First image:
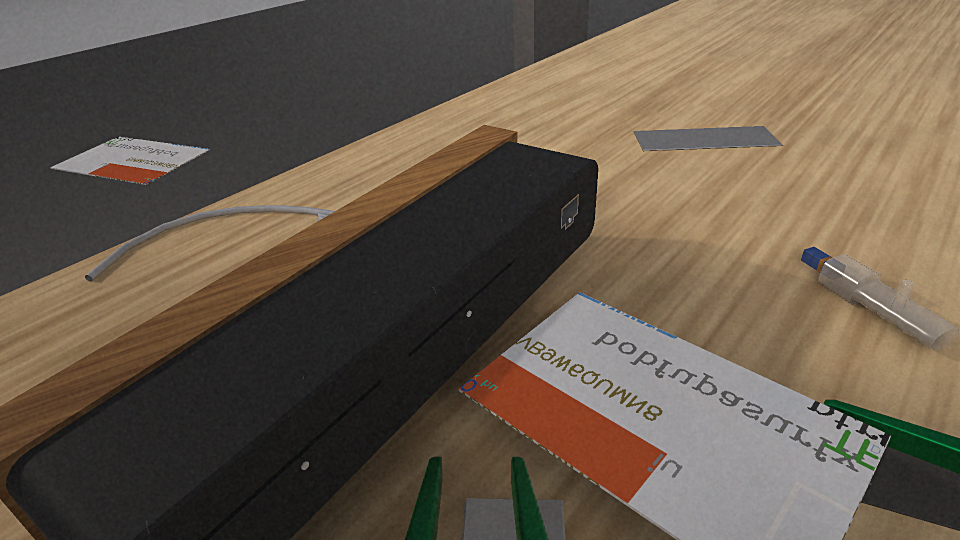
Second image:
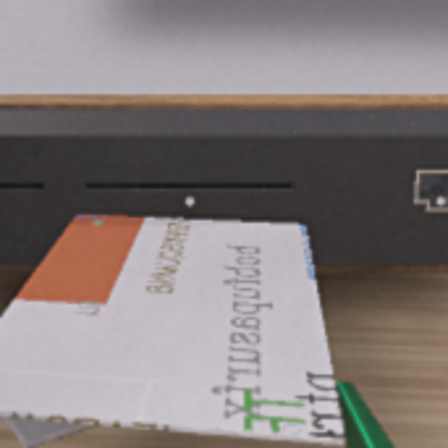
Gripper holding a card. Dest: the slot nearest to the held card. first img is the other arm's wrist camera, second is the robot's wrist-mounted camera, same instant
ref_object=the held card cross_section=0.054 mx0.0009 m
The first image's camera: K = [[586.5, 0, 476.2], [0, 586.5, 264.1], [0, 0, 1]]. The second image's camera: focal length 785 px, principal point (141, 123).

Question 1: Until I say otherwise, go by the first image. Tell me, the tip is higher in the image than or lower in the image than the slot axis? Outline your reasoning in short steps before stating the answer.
Tip at (524, 336), slot at (467, 303)
Gap along the axis ≈ 21.2 mm
Pushed straight in, it lands at (465, 312)
Its miss has a component of 9.2 px toward the bottom of the picture
Scale that way ≈ 3.27 px/mm
Offset = 9.2 / 3.27 = 2.8 mm
Answer: Lower

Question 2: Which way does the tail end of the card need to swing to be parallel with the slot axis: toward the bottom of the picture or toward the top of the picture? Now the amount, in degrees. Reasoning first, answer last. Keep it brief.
Tip at (524, 336)
50 mm back along its center line: (686, 426)
If it were straight, that would be at (698, 408)
The difference has a component of 20.4 px toward the bottom of the picture
At about 4.15 px/mm, that's 20.4 / 4.15 = 4.9 mm
Its tail end leans asin(4.9 / 50) = 6° that way, so its tip points toward the top of the picture
Answer: Up, 6°

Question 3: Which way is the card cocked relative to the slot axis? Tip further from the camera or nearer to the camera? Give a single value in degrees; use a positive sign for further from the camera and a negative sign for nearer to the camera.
6
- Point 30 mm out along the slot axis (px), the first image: (554, 338)
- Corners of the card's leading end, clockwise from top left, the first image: (461, 385), (576, 293), (576, 296), (462, 387)
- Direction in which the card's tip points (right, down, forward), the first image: [-0.72, -0.35, 0.59]
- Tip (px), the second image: (188, 221)
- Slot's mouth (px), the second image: (190, 186)
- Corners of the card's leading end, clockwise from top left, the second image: (83, 214), (298, 224), (298, 228), (83, 218)
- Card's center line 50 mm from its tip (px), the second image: (164, 309)
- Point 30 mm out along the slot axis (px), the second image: (198, 223)
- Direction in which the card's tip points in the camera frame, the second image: [0.14, -0.19, 0.97]
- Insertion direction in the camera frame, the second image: [0.00, -0.20, 0.98]
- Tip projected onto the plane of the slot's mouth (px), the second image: (184, 195)
